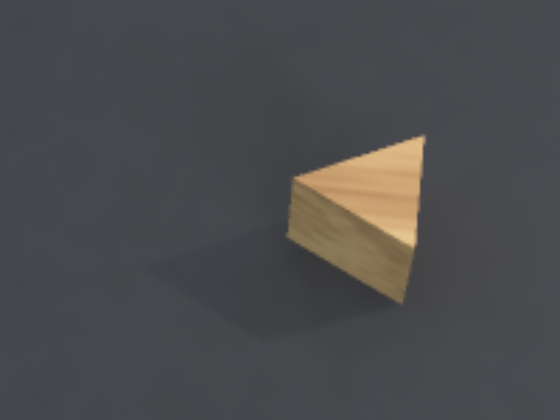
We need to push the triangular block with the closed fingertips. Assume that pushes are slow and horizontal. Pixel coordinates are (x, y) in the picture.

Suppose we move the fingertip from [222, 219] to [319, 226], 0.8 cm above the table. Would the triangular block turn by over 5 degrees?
No.
